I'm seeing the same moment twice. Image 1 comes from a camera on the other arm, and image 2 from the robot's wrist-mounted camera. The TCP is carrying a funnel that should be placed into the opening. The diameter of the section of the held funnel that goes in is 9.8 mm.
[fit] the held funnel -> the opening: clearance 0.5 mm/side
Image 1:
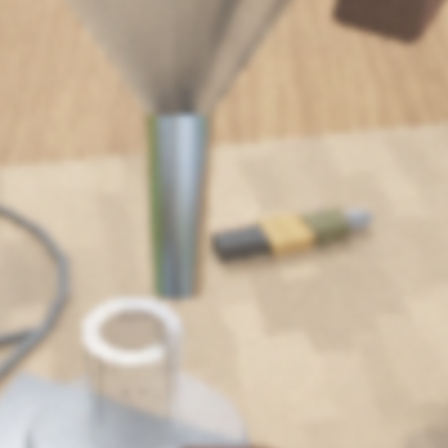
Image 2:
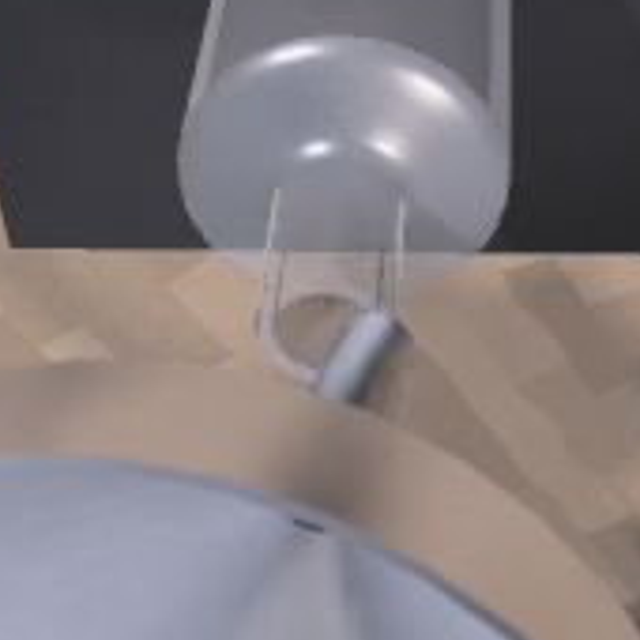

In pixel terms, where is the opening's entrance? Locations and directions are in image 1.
(132, 329)
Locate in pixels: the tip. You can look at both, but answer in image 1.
(177, 292)
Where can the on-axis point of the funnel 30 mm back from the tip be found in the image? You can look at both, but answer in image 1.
(179, 80)
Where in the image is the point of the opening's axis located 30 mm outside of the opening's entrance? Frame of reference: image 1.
(127, 154)
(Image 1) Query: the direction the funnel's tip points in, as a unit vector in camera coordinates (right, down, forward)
[0.04, 0.92, 0.39]
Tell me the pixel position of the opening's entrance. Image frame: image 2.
(325, 333)
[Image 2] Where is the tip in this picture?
(376, 350)
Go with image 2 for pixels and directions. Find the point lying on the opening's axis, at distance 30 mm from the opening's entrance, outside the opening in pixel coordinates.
(299, 567)
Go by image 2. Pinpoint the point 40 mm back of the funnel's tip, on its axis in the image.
(280, 586)
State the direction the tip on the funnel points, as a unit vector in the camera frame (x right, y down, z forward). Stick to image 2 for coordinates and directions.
[0.24, -0.52, 0.82]
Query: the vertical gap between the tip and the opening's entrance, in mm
6.1 mm
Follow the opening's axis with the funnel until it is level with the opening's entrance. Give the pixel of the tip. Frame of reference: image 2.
(379, 306)
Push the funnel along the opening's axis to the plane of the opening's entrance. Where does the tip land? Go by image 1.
(176, 324)
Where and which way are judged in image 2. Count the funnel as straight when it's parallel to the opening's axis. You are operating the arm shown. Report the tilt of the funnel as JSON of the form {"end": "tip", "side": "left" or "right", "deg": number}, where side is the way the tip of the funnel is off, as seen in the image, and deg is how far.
{"end": "tip", "side": "right", "deg": 9}
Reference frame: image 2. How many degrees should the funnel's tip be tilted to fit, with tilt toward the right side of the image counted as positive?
-9°
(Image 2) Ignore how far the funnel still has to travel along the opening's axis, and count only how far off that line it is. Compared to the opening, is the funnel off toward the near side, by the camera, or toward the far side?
Toward the near side, 4.3 mm.
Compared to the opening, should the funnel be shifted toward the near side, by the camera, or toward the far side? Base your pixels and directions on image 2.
Toward the far side, 4.3 mm.
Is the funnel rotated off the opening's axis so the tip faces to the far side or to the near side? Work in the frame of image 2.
Far side
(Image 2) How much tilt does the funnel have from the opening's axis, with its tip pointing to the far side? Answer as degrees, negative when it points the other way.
17
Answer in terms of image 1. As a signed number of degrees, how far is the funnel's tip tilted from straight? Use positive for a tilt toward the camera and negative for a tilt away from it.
+19°
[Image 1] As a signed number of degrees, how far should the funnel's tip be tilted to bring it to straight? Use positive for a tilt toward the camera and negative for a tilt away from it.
-19°
